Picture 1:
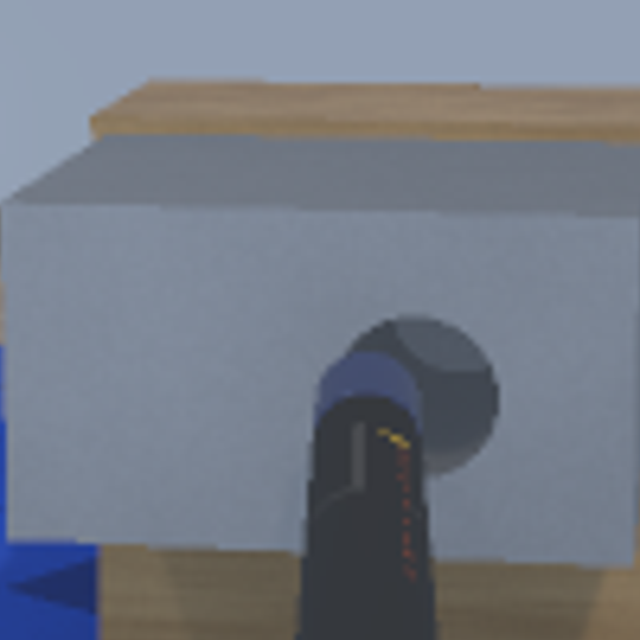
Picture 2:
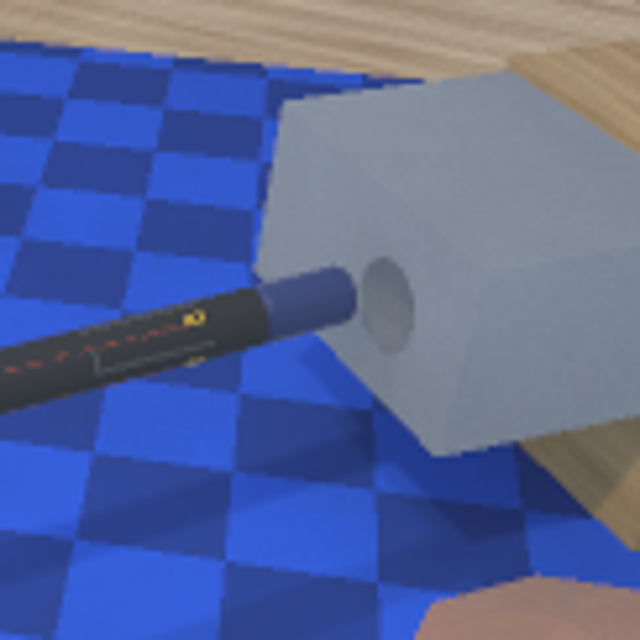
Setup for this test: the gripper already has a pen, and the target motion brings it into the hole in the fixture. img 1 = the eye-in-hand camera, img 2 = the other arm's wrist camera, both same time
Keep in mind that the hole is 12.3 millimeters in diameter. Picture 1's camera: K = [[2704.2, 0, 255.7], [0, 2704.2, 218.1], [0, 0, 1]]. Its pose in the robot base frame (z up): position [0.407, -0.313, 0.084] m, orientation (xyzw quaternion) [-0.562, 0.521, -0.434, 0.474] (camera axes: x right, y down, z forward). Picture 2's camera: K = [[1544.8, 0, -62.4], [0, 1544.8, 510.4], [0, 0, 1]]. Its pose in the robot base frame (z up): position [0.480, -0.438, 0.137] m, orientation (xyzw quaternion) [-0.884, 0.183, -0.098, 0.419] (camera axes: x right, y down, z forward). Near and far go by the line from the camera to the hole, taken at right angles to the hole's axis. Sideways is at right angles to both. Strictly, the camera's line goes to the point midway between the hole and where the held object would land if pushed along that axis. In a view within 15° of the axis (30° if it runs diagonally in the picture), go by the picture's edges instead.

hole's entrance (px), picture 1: [415, 397]
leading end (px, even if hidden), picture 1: [367, 398]
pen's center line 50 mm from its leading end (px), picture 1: [366, 610]
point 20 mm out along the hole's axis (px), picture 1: [382, 469]
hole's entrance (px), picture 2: [386, 306]
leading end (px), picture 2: [343, 293]
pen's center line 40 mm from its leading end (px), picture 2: [69, 363]
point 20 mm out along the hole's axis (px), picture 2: [244, 331]
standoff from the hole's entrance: 4.5 mm
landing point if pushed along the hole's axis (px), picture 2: [375, 288]
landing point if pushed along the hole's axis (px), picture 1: [375, 384]
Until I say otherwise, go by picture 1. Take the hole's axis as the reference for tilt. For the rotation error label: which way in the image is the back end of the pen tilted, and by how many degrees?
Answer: Right, 6°
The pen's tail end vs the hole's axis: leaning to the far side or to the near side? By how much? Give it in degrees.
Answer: near side, 4°
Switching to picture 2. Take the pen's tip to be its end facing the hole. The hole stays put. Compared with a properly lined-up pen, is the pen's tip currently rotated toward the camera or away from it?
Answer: The tip is rotated 6° away from the camera.
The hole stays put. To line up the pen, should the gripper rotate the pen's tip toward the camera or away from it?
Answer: Rotate the tip 6° toward the camera.
